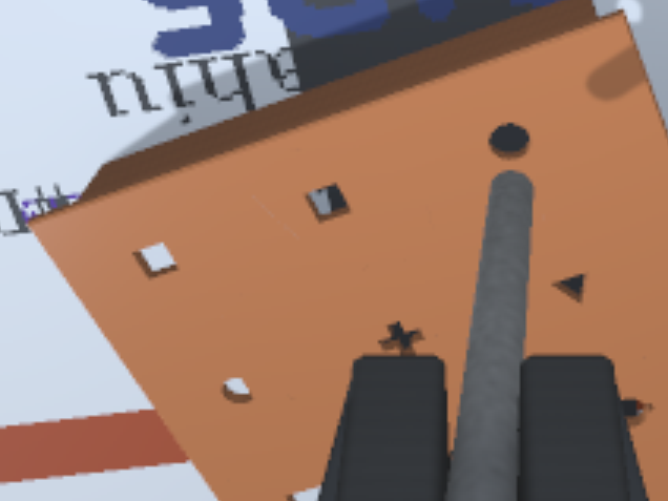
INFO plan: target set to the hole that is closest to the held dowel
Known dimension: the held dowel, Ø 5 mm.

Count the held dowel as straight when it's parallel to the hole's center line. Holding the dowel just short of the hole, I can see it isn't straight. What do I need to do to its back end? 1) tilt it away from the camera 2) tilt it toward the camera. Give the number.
1
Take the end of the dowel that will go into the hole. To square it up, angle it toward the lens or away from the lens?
Toward the lens
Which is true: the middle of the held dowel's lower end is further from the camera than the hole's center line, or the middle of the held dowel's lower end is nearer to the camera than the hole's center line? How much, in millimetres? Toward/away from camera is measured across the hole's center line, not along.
0 mm
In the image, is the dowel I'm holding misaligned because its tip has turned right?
Yes
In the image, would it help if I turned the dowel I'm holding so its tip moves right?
No
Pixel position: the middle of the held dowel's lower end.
(511, 189)
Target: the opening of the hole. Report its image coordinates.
(509, 141)
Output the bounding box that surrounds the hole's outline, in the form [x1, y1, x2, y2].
[488, 123, 530, 159]
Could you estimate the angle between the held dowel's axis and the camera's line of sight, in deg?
33
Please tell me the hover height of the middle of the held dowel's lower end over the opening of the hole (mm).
10
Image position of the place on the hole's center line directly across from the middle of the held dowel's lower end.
(512, 189)
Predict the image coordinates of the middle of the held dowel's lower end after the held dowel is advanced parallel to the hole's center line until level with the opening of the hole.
(509, 141)
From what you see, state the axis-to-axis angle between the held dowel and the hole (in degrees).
5
